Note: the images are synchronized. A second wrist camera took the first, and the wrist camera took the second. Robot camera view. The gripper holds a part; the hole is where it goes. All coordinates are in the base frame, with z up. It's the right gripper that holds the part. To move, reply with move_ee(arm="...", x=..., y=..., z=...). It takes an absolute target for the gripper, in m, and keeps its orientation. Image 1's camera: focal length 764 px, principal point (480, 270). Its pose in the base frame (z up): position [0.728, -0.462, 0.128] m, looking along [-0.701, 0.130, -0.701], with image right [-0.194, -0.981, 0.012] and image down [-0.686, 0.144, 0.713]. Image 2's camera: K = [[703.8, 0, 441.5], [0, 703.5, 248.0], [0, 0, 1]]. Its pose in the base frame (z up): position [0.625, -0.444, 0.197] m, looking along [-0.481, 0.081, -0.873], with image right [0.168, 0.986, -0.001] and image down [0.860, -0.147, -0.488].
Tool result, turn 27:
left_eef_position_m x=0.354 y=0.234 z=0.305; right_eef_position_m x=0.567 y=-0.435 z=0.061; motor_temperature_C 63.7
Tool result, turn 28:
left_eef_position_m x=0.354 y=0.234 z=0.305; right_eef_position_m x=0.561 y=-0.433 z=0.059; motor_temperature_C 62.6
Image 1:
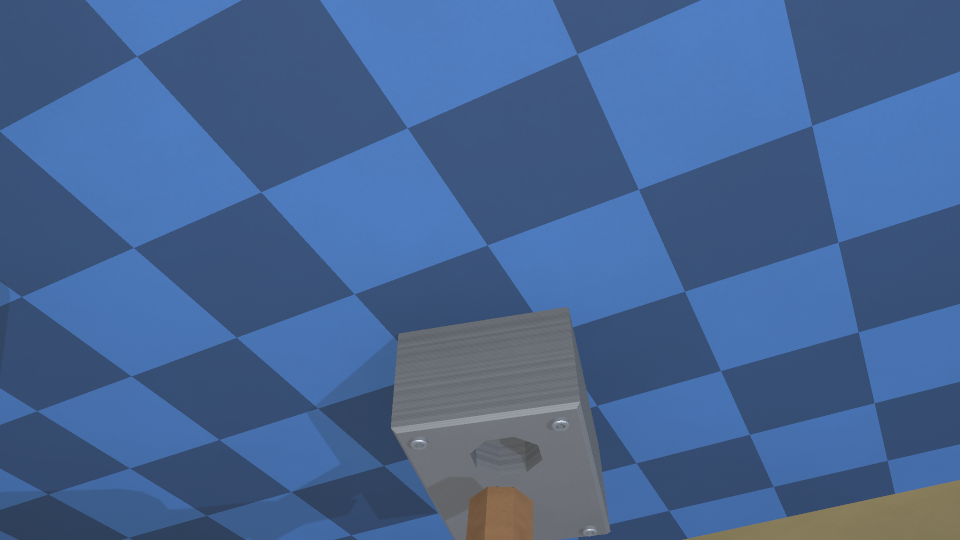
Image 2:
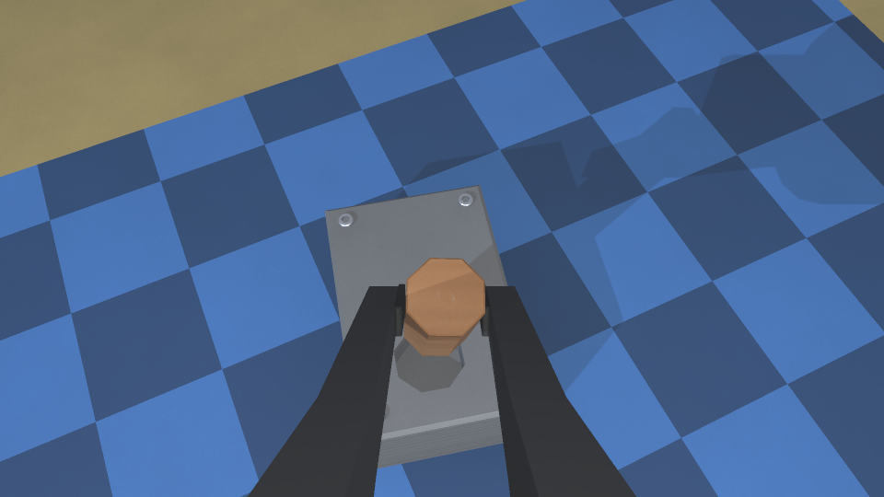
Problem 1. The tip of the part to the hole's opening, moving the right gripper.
move_ee(arm="right", x=0.565, y=-0.435, z=0.048)
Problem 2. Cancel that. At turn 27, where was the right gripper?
x=0.567 y=-0.435 z=0.061
